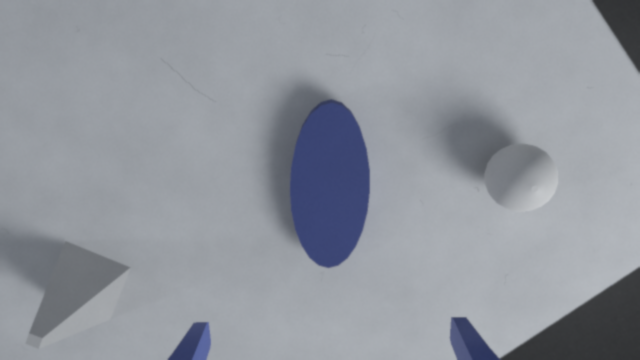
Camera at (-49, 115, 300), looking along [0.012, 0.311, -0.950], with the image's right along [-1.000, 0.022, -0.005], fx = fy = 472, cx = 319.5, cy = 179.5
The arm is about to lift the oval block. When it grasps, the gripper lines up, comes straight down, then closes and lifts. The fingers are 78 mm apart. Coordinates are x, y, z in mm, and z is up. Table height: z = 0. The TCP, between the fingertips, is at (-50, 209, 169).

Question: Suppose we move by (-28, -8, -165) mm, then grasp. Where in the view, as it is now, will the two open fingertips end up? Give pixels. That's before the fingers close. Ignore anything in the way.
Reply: (308, 165) and (428, 162)

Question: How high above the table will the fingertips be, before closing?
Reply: 5 mm

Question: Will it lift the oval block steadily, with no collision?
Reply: No.
